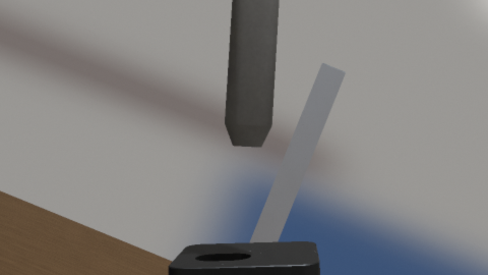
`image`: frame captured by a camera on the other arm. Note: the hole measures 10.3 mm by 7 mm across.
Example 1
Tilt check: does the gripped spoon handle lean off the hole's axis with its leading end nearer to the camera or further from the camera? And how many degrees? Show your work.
Leading end at (247, 146)
20 mm back along its center line: (253, 38)
If it were straight, that would be at (244, 37)
The difference has a component of 0.6 px further from the camera
At about 0.77 px/mm, that's 0.6 / 0.77 = 0.8 mm
Its tail end leans asin(0.8 / 20) = 2° that way, so its leading end points nearer to the camera
Answer: 2° nearer
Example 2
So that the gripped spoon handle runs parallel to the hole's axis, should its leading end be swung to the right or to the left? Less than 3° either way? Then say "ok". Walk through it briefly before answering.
Leading end at (247, 146)
20 mm back along its center line: (253, 38)
If it were straight, that would be at (244, 37)
The difference has a component of 8.6 px to the right
At about 5.42 px/mm, that's 8.6 / 5.42 = 1.6 mm
Its tail end leans asin(1.6 / 20) = 5° that way, so its leading end points to the left
Answer: Right
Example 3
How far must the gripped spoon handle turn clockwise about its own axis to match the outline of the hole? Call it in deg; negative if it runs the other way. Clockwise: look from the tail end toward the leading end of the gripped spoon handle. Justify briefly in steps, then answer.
Across its leading end, its midline runs from (232, 145) to (261, 147)
Matched to the hole, that would run from (232, 145) to (261, 147)
So it's rolled about 0°
Answer: 0
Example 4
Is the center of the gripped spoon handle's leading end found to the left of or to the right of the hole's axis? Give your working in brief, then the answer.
Leading end at (247, 146), hole at (223, 257)
Gap along the axis ≈ 20.2 mm
Pushed straight in, it lands at (249, 257)
Its miss has a component of 26.0 px to the right
Scale that way ≈ 5.49 px/mm
Offset = 26.0 / 5.49 = 4.7 mm
Answer: Right
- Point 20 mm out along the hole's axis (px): (221, 148)
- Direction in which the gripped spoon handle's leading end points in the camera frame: [-0.05, 1.00, -0.08]
